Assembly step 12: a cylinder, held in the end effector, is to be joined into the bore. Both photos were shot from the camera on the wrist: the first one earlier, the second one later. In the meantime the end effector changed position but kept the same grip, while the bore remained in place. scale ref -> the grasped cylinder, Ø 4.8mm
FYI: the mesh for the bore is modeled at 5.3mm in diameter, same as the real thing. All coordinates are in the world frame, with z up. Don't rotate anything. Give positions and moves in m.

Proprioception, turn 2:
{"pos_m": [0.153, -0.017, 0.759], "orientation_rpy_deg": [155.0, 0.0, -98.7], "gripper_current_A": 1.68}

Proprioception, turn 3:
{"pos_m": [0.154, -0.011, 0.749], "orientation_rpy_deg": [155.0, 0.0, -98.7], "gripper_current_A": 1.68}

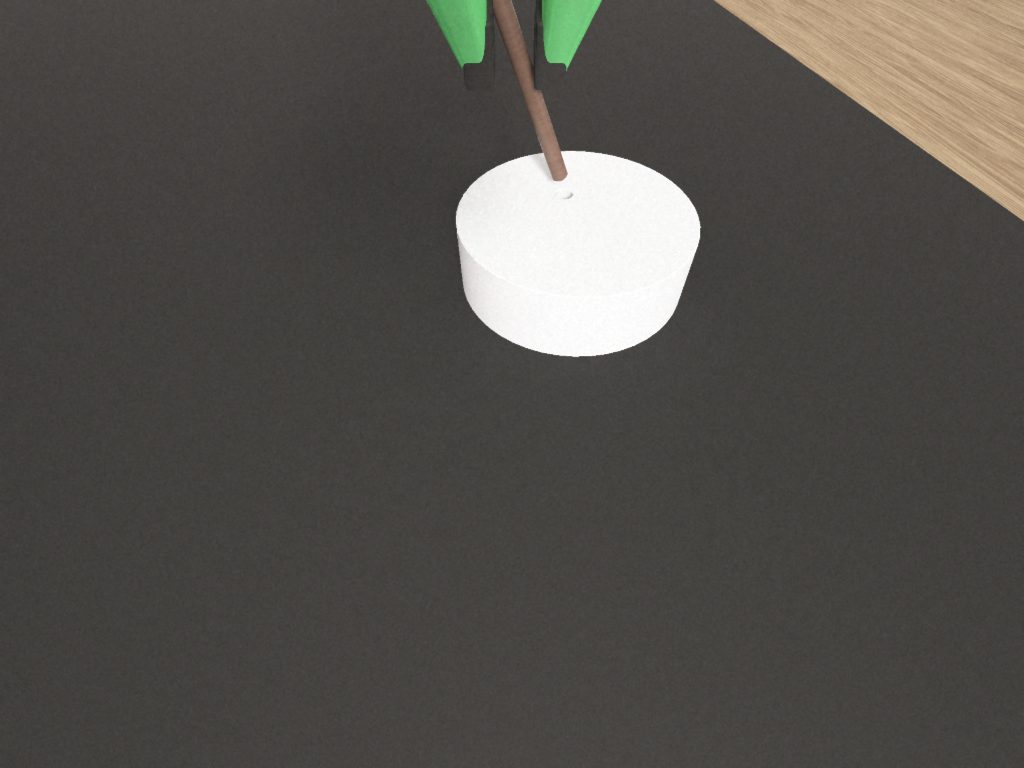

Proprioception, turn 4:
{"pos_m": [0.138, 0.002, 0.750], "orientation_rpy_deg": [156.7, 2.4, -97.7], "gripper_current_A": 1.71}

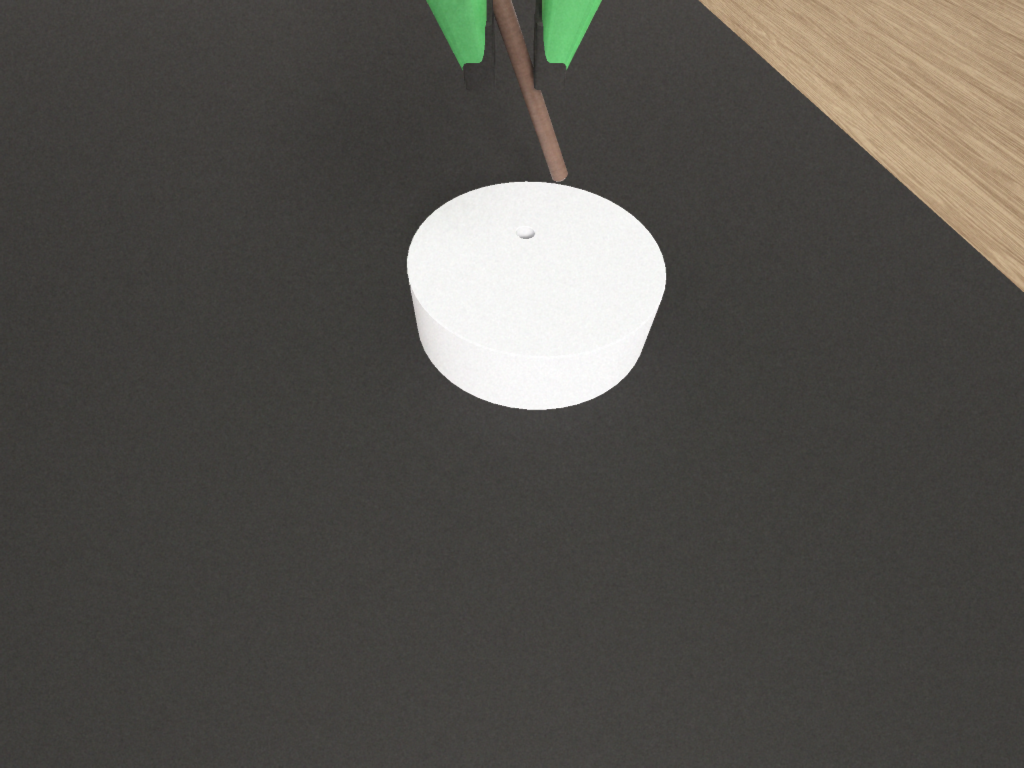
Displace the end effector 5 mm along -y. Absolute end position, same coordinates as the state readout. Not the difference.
[0.138, -0.003, 0.750]
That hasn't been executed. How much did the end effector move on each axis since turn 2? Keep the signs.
[-0.015, 0.019, -0.009]
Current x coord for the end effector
0.138
